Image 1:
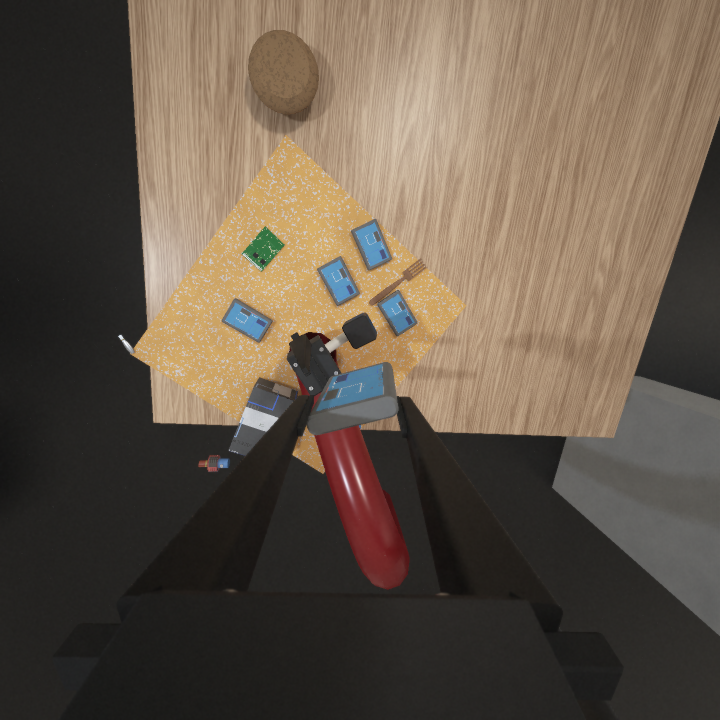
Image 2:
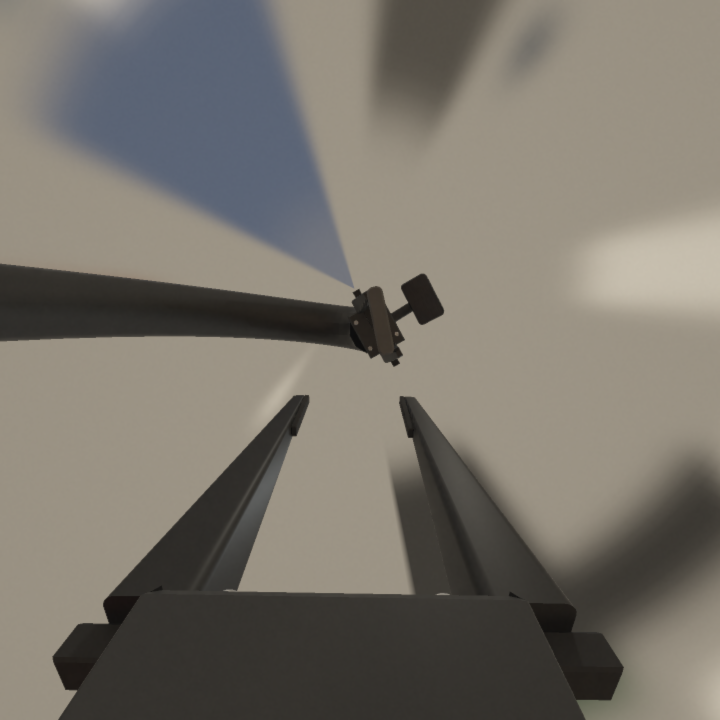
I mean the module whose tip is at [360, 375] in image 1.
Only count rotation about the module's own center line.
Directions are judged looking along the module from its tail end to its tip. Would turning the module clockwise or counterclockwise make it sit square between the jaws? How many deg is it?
17° clockwise
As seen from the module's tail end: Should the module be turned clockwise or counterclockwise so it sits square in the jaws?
Clockwise
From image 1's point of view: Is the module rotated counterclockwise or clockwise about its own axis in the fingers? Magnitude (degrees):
17° counterclockwise
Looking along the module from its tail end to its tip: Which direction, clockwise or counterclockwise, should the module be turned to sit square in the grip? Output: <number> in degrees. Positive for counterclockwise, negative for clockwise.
-17
